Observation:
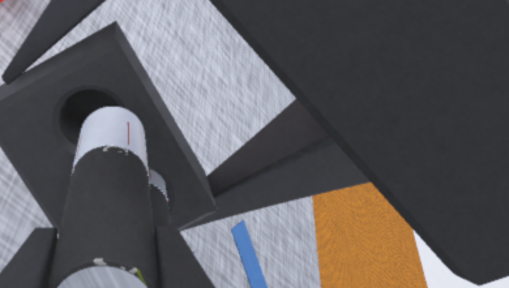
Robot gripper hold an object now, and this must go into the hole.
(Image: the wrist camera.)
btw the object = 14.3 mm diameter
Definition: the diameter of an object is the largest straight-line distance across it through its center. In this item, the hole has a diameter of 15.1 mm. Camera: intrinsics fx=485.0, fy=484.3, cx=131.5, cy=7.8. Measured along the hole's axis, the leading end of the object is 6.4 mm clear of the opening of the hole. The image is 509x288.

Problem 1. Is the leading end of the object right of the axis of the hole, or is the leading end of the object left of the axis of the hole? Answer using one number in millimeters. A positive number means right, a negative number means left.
+5.5
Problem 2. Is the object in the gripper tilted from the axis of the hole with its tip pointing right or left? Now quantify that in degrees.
0.0 deg
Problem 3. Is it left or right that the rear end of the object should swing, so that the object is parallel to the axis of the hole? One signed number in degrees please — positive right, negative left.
0.0
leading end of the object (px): (112, 136)
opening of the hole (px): (90, 122)
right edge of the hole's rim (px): (121, 125)
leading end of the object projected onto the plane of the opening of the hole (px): (113, 124)
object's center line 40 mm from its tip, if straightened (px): (105, 257)
